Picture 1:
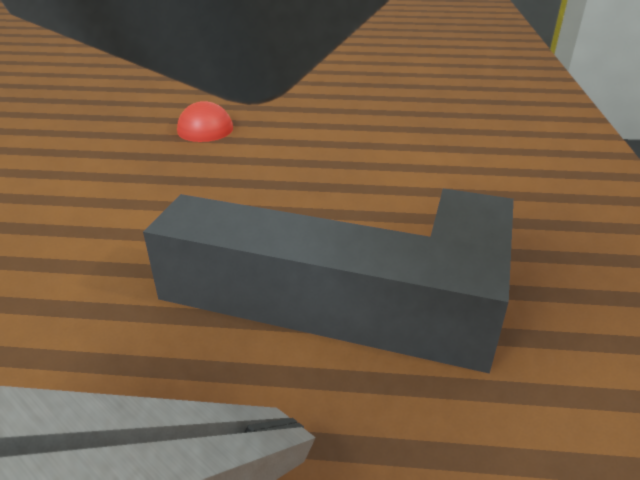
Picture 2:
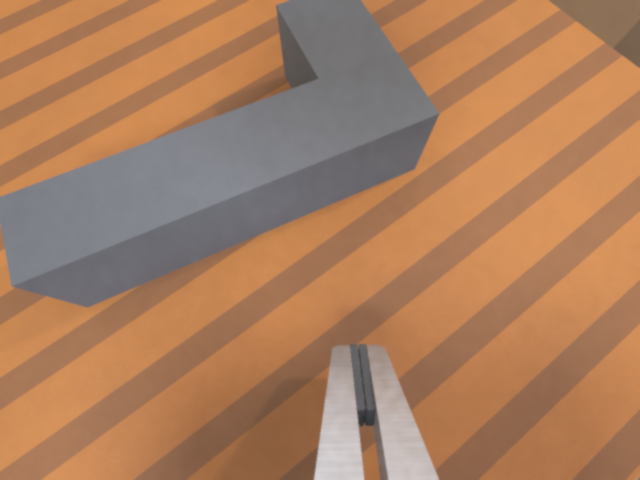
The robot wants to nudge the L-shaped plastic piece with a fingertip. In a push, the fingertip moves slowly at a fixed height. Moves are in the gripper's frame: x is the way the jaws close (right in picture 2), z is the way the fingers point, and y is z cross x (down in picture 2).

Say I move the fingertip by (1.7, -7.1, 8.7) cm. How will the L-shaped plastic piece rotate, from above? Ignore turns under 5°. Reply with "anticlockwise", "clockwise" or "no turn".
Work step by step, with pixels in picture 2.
The push goes from (357, 352) to (386, 53).
In picture 2, it goes mostly up.
The center of mass is at (261, 153).
The push's line passes right of the center of mass.
Pushing up, right of the center of mass, turns it counterclockwise.
Answer: anticlockwise
